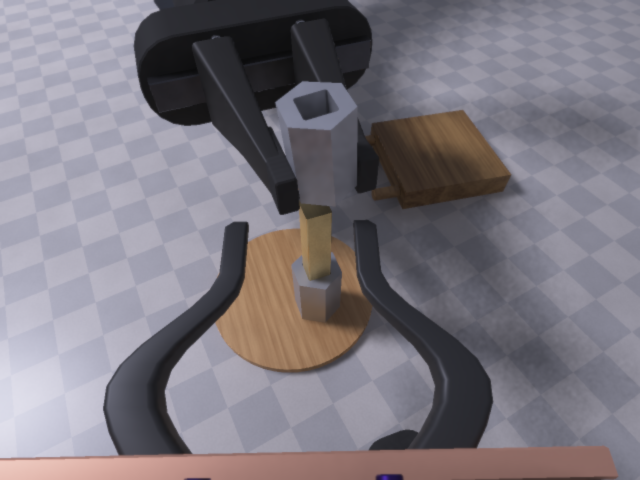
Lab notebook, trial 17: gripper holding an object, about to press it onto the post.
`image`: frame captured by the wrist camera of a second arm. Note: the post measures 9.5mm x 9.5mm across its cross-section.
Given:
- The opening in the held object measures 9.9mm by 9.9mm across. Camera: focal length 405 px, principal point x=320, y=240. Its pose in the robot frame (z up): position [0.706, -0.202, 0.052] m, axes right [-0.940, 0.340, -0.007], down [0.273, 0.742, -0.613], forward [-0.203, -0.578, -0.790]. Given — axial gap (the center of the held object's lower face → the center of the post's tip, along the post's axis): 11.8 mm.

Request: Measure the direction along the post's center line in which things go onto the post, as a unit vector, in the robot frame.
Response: [0.00, 0.00, -1.00]
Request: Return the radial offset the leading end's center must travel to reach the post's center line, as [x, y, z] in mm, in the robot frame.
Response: [2.5, -1.5, 0.0]
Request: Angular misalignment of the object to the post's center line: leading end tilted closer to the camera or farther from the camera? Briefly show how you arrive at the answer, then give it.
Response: If it were straight, the object would be seen about 46° from end-on
It's seen about 42° from end-on
Its upper end leans 46 - 42 = 4° closer to the camera, so its leading end points farther from the camera
Answer: Farther
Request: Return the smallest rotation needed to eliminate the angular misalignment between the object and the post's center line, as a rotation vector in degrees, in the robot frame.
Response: [2, -5, 0]
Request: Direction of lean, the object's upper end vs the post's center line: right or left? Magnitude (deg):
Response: 4° left
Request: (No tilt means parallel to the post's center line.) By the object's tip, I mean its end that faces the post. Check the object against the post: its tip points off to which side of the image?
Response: Right
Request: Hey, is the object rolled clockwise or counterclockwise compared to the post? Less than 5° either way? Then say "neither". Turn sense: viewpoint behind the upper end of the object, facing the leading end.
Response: neither
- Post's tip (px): x=314, y=206
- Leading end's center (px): x=323, y=182
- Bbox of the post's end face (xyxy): [297, 193, 332, 219]
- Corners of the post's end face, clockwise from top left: x=297, y=200, x=323, y=193, x=332, y=212, x=306, y=219
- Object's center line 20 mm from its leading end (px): x=318, y=134
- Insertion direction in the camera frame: [0.01, 0.61, 0.79]
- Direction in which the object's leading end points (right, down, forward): [0.07, 0.56, 0.83]
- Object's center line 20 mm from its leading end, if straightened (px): x=323, y=131
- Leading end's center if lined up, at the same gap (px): x=314, y=181
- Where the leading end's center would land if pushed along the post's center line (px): x=323, y=207
